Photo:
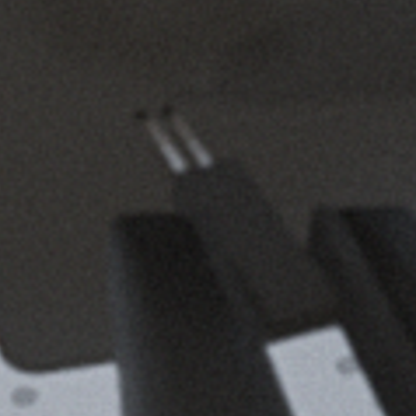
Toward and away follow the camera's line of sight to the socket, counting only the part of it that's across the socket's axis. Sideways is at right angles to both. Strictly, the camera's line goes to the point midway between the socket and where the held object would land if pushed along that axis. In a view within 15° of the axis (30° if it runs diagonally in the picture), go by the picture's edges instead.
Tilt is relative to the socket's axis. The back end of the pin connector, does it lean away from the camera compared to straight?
Yes

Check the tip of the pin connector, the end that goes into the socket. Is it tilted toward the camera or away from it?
Toward the camera

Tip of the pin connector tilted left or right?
Left

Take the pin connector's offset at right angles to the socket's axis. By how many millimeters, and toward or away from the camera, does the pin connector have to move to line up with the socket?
1 mm away from the camera.

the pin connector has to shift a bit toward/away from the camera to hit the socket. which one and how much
away, 1 mm

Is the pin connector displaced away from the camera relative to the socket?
No
